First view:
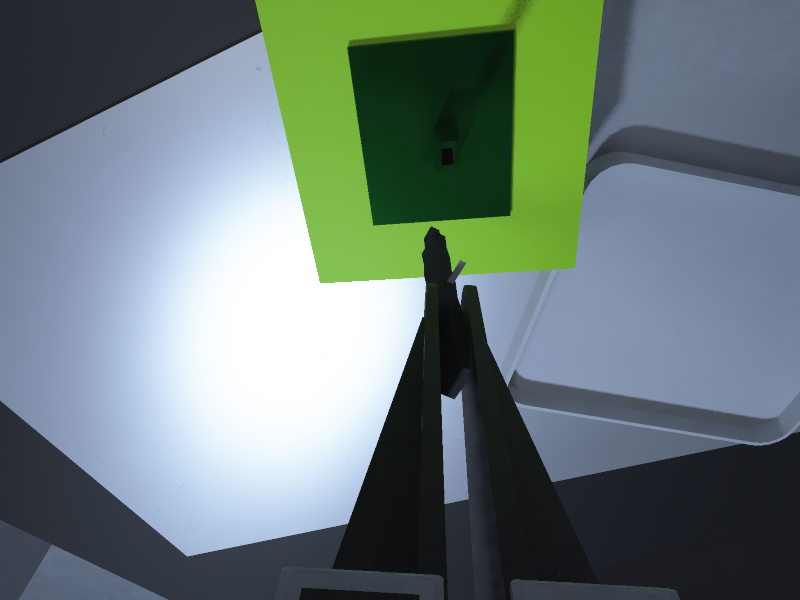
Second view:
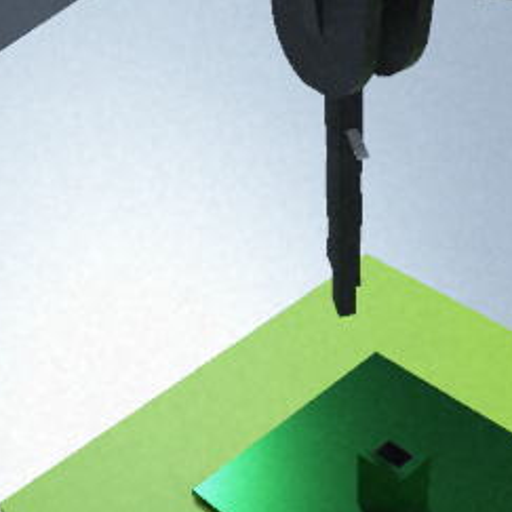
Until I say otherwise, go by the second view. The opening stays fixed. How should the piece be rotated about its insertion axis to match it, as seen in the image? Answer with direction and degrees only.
counterclockwise 33 degrees

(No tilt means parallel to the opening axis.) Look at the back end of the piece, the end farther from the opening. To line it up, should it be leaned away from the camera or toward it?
Away

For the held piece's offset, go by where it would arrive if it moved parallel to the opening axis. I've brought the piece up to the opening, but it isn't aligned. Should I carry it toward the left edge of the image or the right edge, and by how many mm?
The right edge, 8.5 mm

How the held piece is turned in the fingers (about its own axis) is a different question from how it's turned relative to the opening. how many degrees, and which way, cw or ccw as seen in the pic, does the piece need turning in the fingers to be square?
25° ccw

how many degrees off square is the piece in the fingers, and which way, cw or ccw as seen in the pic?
25° cw

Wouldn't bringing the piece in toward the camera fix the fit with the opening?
Yes
